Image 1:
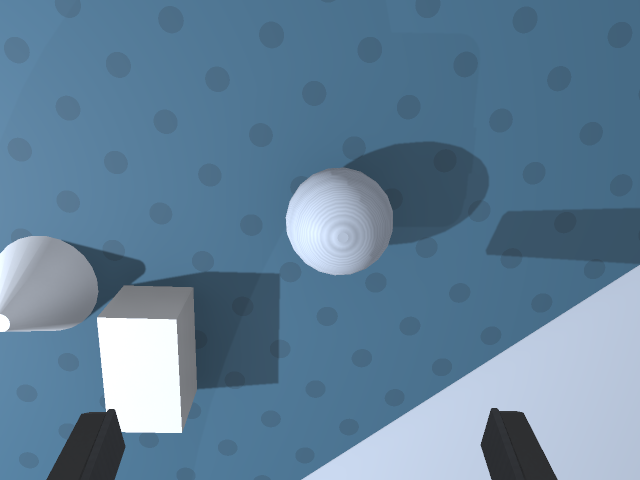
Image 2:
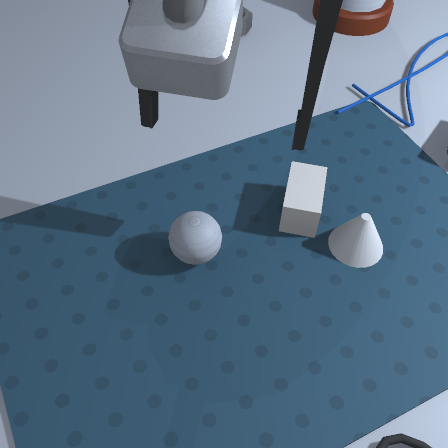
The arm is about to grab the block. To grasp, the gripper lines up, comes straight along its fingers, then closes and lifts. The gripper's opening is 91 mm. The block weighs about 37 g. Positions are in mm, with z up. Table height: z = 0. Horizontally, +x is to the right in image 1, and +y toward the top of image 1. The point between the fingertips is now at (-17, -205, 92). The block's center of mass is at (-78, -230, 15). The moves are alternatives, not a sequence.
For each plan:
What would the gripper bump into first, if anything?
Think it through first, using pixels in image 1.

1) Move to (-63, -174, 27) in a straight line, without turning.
Path of the gripper's tip: (304, 426) to (172, 231)
Height above the table: 92 mm to 27 mm
After 72 mm, a finger hits the ball at (340, 256).
Answer: The ball

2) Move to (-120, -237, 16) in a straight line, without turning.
Path of the gripper's tip: (304, 426) to (47, 375)
Height above the table: 92 mm to 16 mm
After 118 mm, a finger hits the block at (181, 367).
Answer: The block
